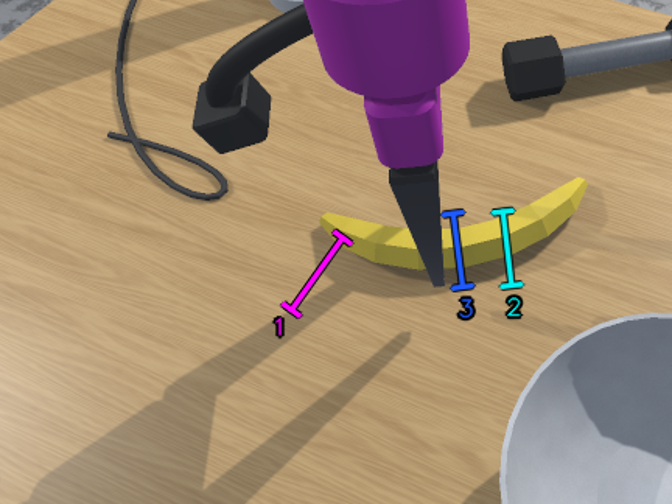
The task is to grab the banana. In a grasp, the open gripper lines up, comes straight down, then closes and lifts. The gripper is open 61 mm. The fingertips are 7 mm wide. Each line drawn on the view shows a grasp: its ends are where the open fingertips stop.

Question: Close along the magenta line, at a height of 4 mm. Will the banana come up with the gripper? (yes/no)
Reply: no
